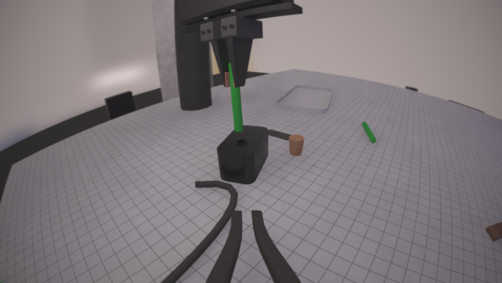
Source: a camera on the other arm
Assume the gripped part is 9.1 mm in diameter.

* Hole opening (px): [241, 141]
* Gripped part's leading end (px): [239, 131]
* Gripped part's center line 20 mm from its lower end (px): [237, 112]
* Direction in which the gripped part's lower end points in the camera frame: [0.07, 0.93, 0.36]
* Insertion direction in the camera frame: [0.03, 0.89, 0.46]
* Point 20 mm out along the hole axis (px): [240, 123]
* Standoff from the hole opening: 13.2 mm
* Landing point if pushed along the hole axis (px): [239, 142]
